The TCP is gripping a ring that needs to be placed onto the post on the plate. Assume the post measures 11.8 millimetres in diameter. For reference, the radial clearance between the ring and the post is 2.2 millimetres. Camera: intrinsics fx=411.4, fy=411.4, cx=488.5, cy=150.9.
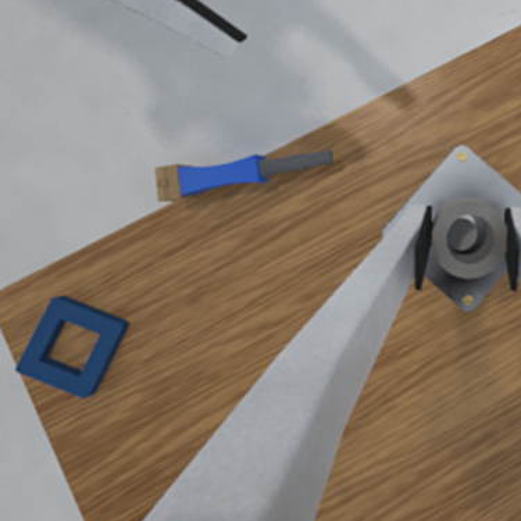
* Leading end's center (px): [465, 232]
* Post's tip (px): [461, 233]
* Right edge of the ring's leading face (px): [499, 231]
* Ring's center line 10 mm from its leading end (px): [468, 237]
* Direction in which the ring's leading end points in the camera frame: [-0.17, 0.05, 0.98]
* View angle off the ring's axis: 11°
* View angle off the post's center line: 5°
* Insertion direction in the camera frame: [-0.05, 0.11, 0.99]

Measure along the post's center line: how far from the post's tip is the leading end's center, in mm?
Can't tell exactly from nearly end-on: probably 0 to 10 mm. A look from the side would settle it.
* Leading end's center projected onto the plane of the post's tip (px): [465, 232]

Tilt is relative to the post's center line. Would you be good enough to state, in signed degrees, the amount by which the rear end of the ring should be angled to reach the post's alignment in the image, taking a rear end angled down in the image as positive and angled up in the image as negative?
-4°

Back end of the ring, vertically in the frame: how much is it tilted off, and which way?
4°, down

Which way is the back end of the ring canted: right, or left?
It's canted right.
